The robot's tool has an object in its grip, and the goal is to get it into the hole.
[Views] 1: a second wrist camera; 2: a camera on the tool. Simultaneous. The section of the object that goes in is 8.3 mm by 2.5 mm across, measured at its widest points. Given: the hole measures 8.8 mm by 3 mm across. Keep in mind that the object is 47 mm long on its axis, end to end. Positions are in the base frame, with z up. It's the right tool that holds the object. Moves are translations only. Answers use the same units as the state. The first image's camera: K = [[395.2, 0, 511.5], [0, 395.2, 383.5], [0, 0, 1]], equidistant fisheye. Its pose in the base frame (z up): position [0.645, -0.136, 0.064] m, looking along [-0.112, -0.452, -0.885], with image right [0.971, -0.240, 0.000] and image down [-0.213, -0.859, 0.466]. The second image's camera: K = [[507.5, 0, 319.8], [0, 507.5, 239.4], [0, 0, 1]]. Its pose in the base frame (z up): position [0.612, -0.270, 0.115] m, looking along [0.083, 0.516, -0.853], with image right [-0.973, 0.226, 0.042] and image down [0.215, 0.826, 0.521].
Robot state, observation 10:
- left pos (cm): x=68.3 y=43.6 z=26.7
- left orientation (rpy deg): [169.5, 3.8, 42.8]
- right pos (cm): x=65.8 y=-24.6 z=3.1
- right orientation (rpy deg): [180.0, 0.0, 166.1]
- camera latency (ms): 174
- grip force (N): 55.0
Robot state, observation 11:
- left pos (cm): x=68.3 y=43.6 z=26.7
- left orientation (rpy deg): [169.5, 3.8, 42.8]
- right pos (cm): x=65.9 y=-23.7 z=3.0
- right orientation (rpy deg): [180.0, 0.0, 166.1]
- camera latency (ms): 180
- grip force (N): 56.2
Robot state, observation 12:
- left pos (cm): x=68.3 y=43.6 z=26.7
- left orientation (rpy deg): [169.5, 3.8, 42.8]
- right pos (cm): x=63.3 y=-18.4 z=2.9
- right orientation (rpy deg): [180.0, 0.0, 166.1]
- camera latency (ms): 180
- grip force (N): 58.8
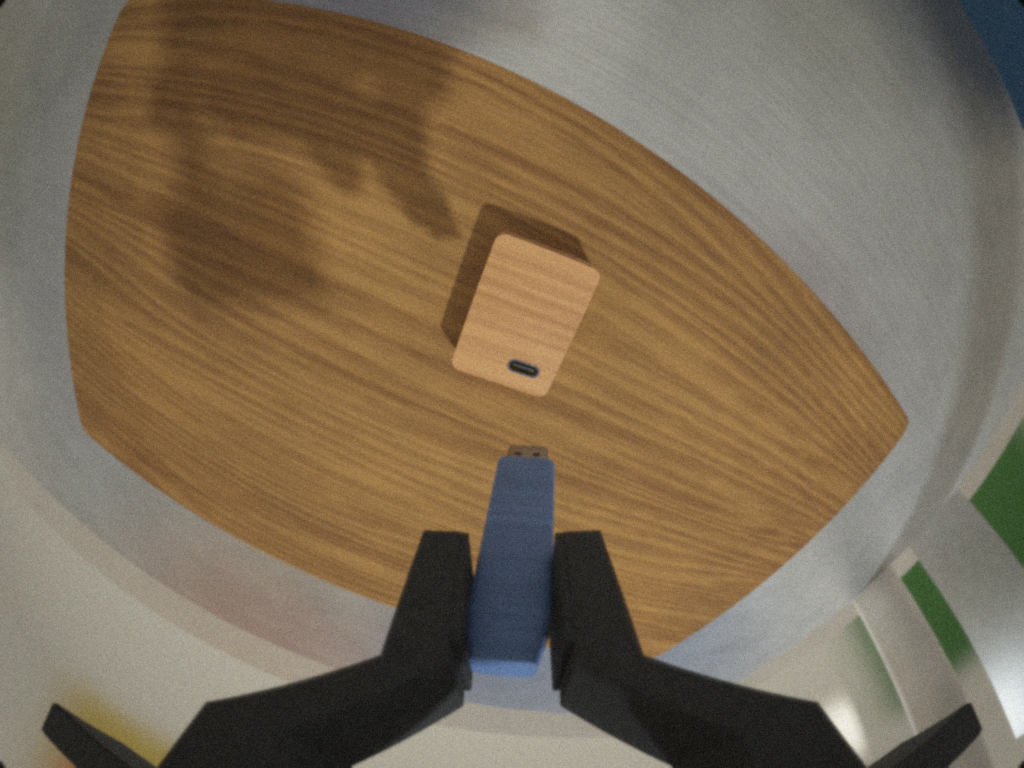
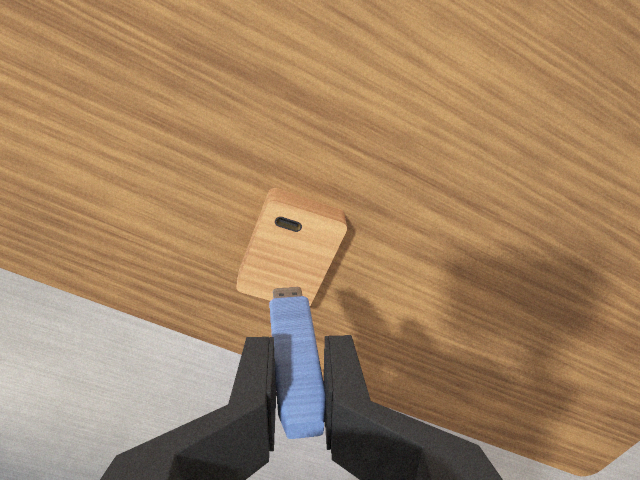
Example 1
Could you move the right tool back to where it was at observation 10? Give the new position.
x=65.8 y=-24.6 z=3.1

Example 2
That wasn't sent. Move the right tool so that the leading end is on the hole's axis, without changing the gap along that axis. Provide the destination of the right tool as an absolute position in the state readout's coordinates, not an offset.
x=63.3 y=-18.4 z=2.9

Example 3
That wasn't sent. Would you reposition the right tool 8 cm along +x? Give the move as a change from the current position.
x=8.0 y=0.0 z=0.0
